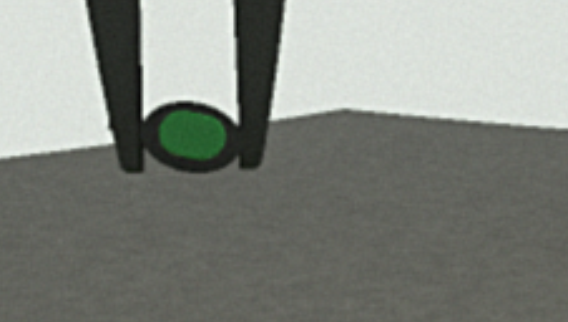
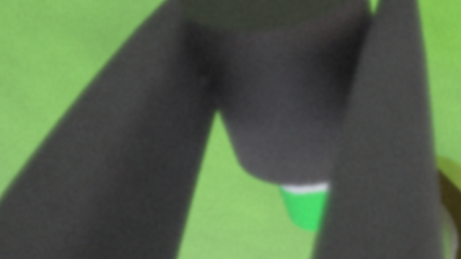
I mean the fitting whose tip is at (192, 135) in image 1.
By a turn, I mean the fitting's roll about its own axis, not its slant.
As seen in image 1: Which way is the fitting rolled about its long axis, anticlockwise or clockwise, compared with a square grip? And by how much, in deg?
clockwise, 13°
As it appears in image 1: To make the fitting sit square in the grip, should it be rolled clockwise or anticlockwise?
anticlockwise
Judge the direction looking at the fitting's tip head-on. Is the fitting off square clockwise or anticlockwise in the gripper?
clockwise
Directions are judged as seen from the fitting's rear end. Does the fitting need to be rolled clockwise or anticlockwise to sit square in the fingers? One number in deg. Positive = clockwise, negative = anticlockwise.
+13
